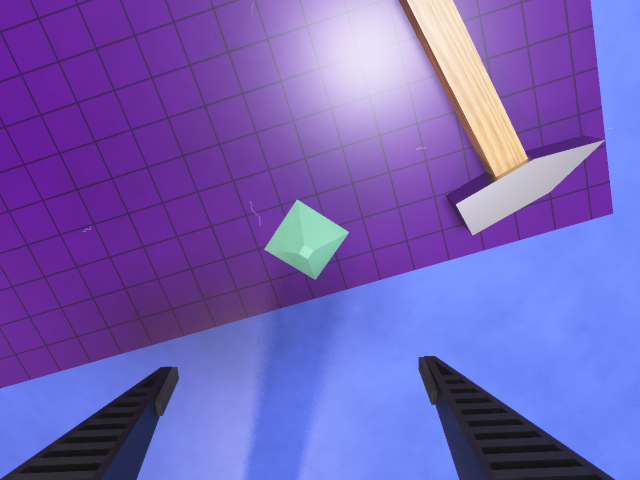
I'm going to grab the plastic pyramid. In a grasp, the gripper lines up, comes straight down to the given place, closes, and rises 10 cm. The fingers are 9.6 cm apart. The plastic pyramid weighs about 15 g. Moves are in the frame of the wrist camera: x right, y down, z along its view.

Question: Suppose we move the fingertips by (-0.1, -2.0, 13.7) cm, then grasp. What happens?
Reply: The fingers miss it, and close on air.

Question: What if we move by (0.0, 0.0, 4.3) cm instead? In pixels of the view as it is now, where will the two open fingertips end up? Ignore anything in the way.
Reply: (204, 347) and (399, 339)

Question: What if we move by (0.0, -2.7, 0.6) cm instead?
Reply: (182, 303) and (415, 293)

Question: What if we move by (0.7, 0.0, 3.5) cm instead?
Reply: (215, 351) and (417, 343)

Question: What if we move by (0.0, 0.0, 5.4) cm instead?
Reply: (209, 343) and (396, 335)
